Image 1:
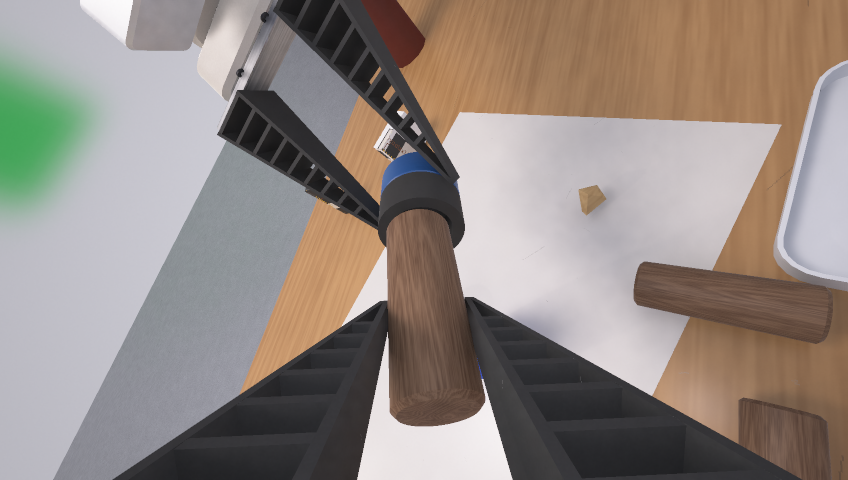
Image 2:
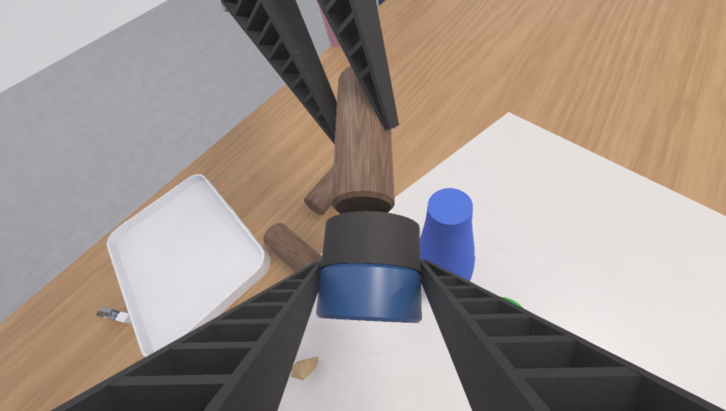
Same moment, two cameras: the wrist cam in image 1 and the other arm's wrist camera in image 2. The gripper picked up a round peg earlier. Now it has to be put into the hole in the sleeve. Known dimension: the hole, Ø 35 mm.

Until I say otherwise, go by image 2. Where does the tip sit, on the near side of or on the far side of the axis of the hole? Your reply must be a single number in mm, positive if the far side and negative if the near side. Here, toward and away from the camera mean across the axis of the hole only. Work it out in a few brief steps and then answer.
Image 2: tip at (363, 208), hole at (372, 227)
Image 1: tip at (417, 230), hole at (421, 231)
Let g be the gap along the axis, d the offset away from image 2's camera, and s the offset to the right in image 2
s ≈ -5.2 mm
In image 2 it looks 9.3 mm out along the axis: 0.96 g - 0.3 d - 0.01 s = 9.3
In image 1 it looks -2.0 mm across the axis (right is positive): 0.77 d - 0.64 s = -2.0
Solving: g = 7.5 mm, d = -6.9 mm
Answer: -6.9
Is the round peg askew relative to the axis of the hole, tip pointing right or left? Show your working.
Tip at (363, 208)
50 mm back along its center line: (363, 128)
If it were straight, that would be at (367, 126)
The difference has a component of 4.4 px left
At about 1.75 px/mm, that's 4.4 / 1.75 = 2.5 mm
Its tail end leans asin(2.5 / 50) = 3° that way, so its tip points right
Answer: Right
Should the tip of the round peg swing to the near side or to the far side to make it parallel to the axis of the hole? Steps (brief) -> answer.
Tip at (363, 208)
50 mm back along its center line: (363, 128)
If it were straight, that would be at (367, 126)
The difference has a component of 2.0 px to the far side
At about 1.1 px/mm, that's 2.0 / 1.1 = 1.8 mm
Its tail end leans asin(1.8 / 50) = 2° that way, so its tip points to the near side
Answer: Far side
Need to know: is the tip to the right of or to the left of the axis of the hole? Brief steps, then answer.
Tip at (363, 208), hole at (372, 227)
Gap along the axis ≈ 7.6 mm
Pushed straight in, it lands at (362, 223)
Its miss has a component of 10.3 px left
Scale that way ≈ 1.99 px/mm
Offset = 10.3 / 1.99 = 5.2 mm
Answer: Left
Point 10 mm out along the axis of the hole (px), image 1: (422, 244)
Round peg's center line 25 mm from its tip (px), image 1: (422, 267)
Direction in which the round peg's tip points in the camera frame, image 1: [-0.10, -0.71, 0.70]
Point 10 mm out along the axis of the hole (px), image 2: (373, 209)
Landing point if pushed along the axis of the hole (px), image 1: (417, 220)
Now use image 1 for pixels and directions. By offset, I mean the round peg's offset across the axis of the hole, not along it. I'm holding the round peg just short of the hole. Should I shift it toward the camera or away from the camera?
I should shift it away from the camera.
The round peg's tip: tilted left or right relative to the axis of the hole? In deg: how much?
3° left
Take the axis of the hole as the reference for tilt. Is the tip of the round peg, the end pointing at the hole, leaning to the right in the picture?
No
